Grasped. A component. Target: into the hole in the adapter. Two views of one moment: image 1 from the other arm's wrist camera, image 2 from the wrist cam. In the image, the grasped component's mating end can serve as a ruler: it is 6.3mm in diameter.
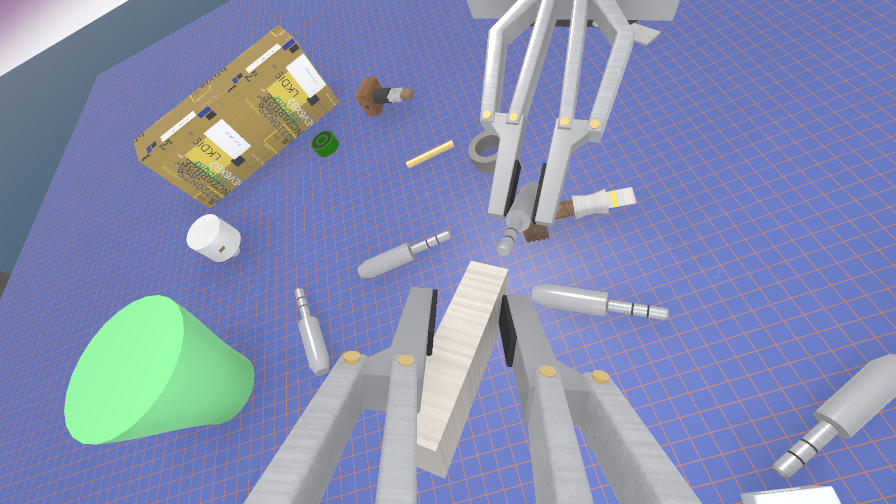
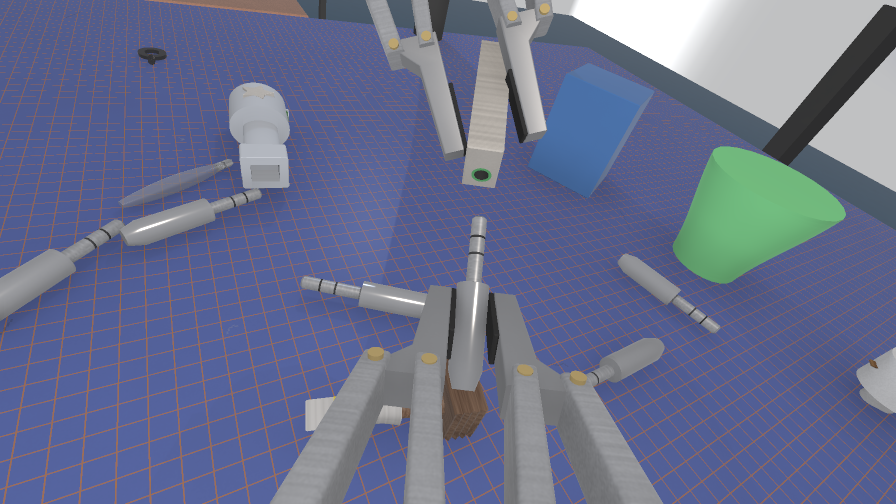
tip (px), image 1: (502, 251)
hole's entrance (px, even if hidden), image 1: (489, 289)
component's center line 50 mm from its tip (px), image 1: (526, 204)
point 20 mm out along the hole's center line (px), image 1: (503, 257)
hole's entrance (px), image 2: (481, 175)
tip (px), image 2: (479, 217)
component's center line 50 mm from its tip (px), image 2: (468, 334)
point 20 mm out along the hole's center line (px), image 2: (477, 210)
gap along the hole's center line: 24 mm
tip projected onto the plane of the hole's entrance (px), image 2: (484, 175)
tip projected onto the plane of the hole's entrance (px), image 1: (486, 288)

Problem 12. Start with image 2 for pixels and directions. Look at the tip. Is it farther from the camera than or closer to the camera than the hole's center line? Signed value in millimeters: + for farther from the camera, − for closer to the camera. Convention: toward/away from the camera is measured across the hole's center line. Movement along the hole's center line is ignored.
0

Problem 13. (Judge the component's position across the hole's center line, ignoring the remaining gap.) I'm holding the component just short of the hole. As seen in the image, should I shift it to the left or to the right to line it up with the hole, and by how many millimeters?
To the left, 1 mm

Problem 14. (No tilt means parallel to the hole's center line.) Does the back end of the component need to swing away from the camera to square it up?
No

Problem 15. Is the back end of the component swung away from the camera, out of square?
Yes
